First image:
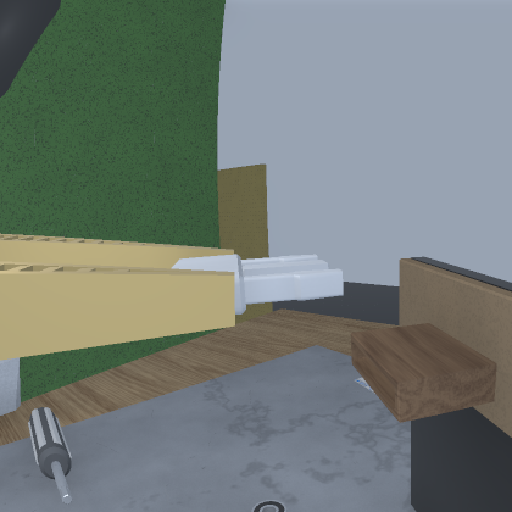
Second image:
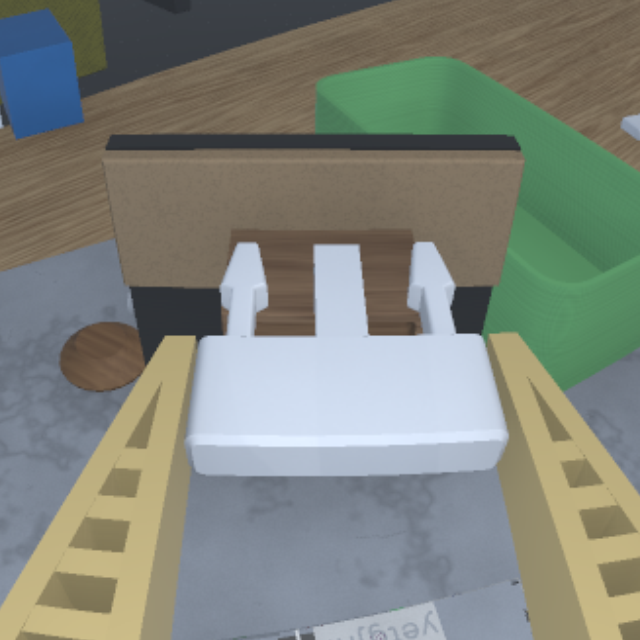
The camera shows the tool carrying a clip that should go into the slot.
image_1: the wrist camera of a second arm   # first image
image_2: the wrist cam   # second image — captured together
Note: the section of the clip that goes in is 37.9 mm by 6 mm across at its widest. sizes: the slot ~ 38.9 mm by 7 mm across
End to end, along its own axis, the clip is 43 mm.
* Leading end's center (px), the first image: (327, 272)
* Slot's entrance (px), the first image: (371, 372)
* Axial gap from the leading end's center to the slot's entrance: 11.9 mm
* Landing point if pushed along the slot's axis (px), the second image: (332, 216)
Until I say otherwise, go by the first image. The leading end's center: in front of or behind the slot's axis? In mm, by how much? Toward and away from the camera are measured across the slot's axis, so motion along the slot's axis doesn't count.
In front, 9.9 mm
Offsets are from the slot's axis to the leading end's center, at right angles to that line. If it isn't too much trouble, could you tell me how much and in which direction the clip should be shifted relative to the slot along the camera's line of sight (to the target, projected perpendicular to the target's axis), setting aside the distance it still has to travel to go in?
9.9 mm away from the camera
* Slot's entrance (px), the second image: (324, 334)
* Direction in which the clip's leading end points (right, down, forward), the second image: [0.01, -0.54, 0.84]
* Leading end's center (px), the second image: (335, 256)
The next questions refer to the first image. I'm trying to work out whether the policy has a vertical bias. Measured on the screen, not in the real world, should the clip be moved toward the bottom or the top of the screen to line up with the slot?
Bottom
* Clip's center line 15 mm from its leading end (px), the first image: (272, 276)
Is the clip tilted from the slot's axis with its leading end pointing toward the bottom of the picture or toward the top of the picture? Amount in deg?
0°
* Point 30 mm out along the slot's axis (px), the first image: (270, 386)
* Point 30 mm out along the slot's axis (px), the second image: (329, 447)
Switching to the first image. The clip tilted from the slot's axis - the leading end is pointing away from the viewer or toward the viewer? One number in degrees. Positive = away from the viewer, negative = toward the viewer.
0
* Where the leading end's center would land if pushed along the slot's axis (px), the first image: (369, 269)
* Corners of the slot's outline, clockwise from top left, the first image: (352, 341), (394, 386), (395, 410), (353, 360)
